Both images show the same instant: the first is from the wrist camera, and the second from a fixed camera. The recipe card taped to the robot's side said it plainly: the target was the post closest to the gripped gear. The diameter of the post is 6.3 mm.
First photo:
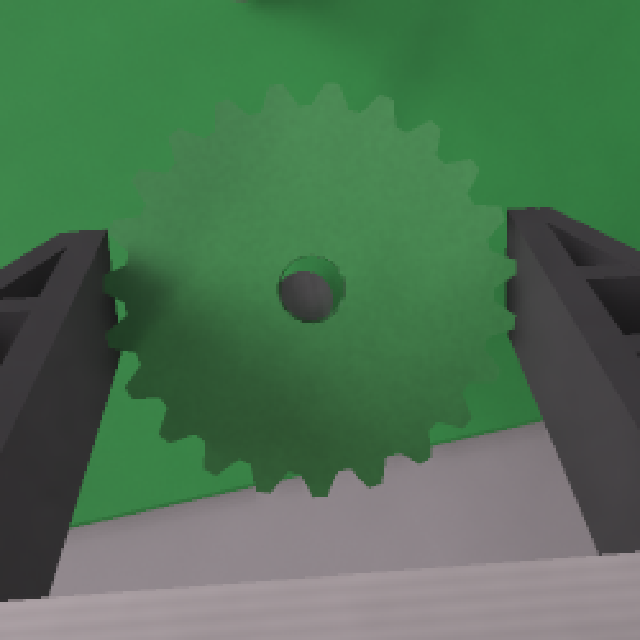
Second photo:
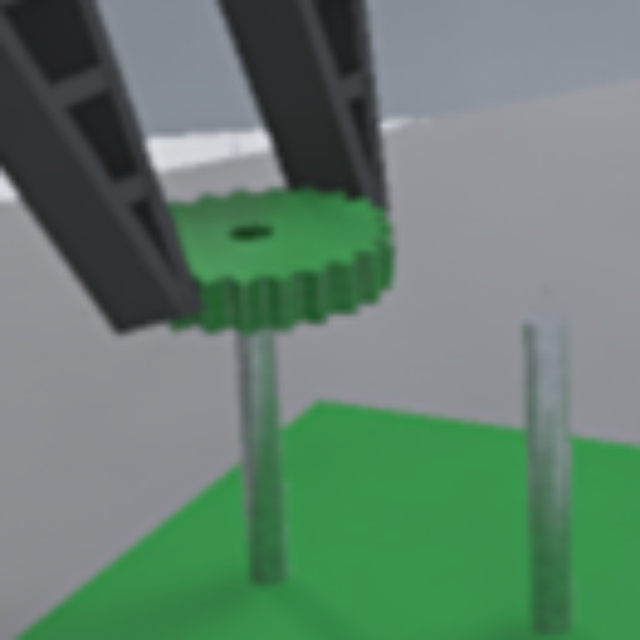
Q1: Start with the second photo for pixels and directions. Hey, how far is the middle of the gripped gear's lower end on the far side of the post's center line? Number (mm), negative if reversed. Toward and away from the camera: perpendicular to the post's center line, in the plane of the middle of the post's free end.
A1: -1.6

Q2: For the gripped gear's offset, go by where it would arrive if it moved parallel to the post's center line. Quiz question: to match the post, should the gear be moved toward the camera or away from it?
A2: Away from it

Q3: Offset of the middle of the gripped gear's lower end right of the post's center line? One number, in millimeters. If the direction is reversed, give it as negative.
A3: 0.4

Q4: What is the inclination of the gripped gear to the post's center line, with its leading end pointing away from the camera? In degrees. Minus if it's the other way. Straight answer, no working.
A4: 0

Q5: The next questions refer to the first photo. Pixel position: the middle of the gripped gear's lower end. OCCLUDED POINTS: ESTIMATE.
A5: [312, 288]

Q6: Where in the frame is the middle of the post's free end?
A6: [303, 300]

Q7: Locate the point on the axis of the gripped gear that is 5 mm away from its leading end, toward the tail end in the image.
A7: [312, 288]

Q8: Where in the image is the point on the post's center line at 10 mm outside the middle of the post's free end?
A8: [302, 302]

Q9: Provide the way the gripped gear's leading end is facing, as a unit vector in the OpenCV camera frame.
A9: [-0.08, 0.01, 1.00]

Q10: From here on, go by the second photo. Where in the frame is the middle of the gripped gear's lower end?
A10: [254, 284]

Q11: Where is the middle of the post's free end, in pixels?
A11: [251, 282]

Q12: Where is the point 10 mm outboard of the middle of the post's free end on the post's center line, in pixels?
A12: [247, 217]

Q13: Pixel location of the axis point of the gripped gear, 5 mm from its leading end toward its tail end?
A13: [252, 252]

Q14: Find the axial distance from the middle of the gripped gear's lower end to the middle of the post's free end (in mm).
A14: 0.2 mm

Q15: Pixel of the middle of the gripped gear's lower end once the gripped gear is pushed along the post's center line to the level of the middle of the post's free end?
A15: [254, 285]

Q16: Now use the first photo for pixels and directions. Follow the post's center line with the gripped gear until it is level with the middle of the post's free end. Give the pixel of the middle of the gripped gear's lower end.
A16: [312, 288]
